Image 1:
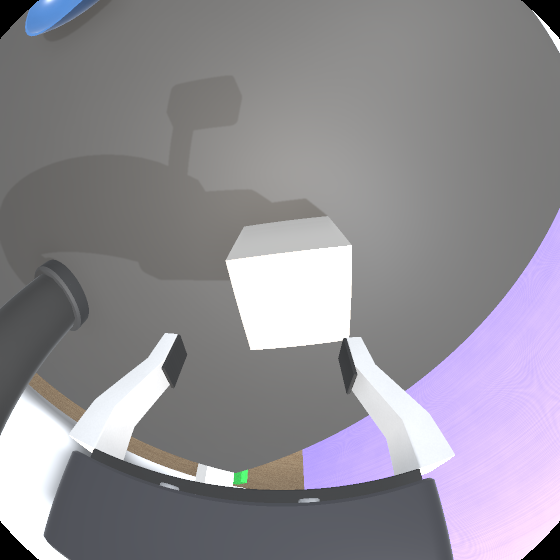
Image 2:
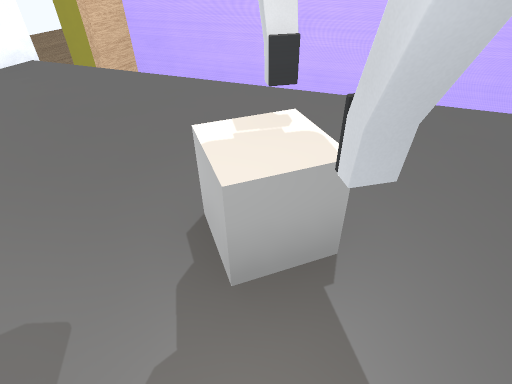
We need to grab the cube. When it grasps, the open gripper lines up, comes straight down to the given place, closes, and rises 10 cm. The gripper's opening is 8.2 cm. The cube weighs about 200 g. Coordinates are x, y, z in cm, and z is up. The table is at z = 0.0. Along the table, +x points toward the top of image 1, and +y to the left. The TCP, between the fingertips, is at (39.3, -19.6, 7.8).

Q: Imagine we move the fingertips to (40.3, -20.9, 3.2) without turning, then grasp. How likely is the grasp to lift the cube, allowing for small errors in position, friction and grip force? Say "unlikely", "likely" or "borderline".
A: likely

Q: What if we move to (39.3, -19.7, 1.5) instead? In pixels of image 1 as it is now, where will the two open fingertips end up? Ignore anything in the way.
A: (213, 285) and (323, 286)

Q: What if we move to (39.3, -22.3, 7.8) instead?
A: (232, 348) and (387, 345)

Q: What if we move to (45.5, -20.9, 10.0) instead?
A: (155, 248) and (418, 251)

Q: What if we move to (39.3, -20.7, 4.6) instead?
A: (215, 310) and (346, 311)
